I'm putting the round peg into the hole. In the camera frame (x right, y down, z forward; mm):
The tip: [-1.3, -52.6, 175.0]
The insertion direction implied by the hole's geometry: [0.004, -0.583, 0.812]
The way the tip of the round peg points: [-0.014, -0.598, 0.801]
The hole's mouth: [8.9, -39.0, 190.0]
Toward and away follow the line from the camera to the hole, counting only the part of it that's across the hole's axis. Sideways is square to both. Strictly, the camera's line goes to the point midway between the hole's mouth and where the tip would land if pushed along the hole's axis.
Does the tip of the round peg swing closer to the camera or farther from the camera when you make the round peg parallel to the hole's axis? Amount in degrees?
Farther, 1°
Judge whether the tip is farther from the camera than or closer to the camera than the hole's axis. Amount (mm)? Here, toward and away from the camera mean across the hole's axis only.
Closer, 20 mm
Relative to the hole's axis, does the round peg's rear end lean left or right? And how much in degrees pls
Right, 1°
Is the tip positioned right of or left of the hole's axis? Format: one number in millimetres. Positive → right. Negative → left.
-9
